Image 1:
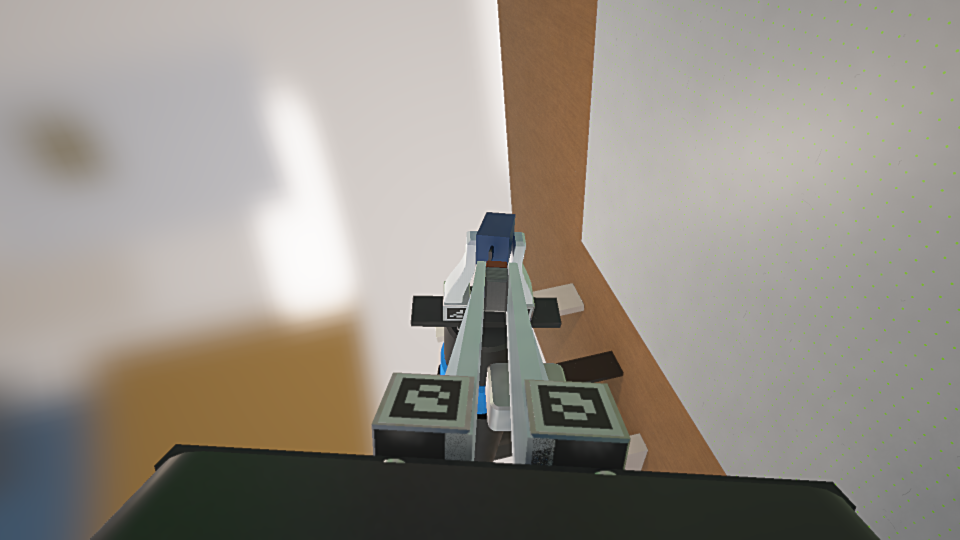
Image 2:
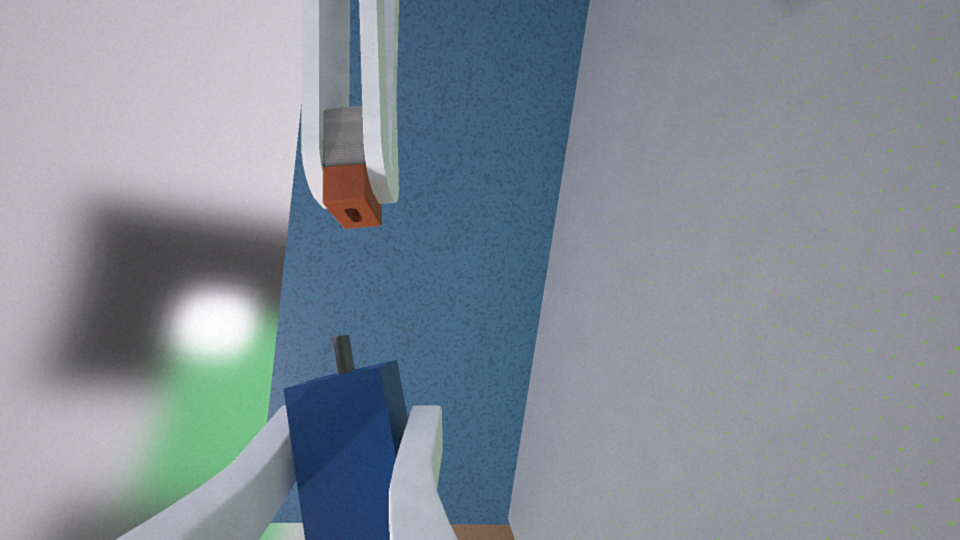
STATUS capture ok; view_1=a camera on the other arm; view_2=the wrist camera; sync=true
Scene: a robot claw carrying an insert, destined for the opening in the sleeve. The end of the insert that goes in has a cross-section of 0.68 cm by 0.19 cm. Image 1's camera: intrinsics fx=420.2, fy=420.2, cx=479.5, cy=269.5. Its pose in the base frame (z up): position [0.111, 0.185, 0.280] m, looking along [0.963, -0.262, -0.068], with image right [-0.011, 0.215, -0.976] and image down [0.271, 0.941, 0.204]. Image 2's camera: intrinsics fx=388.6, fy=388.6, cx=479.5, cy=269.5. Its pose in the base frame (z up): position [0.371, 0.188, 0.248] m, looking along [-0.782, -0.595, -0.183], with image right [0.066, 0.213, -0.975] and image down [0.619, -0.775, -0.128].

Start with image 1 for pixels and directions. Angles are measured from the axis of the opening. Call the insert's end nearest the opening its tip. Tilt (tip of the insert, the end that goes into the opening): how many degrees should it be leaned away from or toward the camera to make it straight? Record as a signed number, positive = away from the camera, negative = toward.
-8°

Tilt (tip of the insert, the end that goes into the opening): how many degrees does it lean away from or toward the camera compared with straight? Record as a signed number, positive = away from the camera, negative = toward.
8°

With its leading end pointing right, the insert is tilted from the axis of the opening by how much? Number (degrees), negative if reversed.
-7

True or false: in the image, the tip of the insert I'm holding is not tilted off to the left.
False

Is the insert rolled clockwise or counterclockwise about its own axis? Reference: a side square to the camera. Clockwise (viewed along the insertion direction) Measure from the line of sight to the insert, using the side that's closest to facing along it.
Clockwise

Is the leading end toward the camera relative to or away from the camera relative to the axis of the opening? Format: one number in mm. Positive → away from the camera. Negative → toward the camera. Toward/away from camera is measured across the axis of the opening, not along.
-0.2

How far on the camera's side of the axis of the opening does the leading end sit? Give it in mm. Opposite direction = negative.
0.2

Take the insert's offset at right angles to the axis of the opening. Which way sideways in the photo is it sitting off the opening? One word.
left

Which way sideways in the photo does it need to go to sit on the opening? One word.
right
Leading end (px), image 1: (490, 257)
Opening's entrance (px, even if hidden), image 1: (496, 275)
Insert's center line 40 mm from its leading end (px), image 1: (499, 228)
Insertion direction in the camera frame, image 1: [-0.04, 0.33, -0.94]
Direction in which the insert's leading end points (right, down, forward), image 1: [-0.16, 0.45, -0.88]
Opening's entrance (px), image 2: (354, 215)
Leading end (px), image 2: (340, 336)
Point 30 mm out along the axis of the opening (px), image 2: (355, 351)
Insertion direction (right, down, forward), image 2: [-0.10, -0.95, 0.28]
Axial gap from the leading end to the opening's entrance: 26.5 mm
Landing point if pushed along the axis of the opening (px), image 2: (340, 217)
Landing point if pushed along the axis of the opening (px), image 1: (489, 275)
